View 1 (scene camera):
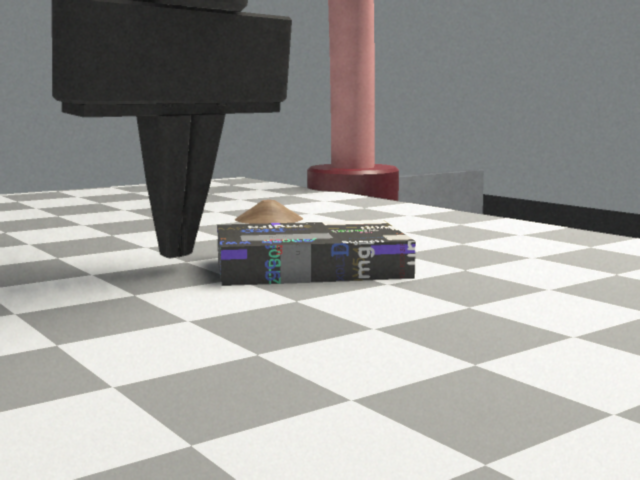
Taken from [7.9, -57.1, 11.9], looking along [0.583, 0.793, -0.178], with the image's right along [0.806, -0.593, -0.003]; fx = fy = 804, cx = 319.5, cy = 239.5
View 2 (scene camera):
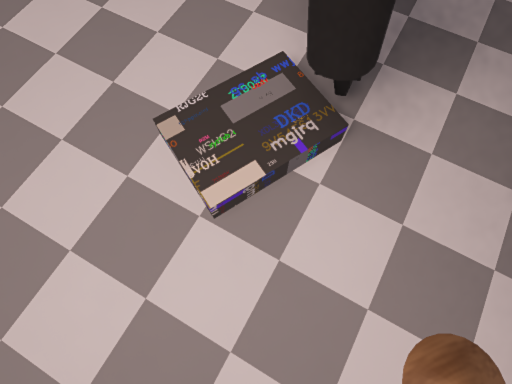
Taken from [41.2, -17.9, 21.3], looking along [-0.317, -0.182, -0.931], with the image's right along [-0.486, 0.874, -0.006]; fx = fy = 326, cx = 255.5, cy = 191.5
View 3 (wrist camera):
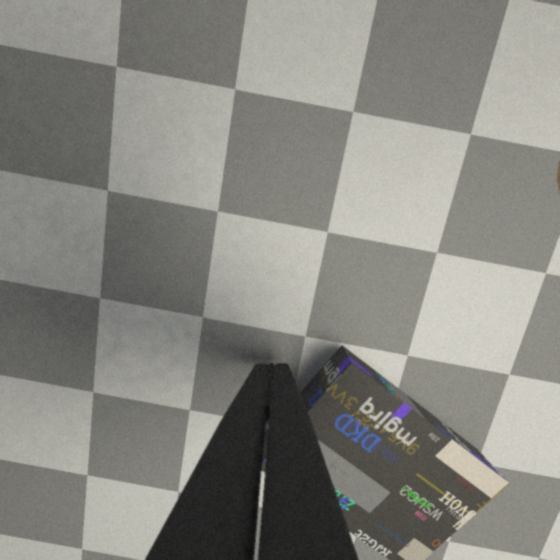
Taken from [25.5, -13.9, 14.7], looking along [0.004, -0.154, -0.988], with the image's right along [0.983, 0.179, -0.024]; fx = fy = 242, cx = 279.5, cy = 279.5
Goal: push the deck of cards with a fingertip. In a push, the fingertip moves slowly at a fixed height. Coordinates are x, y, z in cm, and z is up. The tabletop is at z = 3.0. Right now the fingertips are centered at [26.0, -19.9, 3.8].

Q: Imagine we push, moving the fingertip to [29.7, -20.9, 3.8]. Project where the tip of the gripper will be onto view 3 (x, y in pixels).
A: [343, 400]

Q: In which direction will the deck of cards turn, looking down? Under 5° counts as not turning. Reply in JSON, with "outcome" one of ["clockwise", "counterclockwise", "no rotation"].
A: {"outcome": "clockwise"}
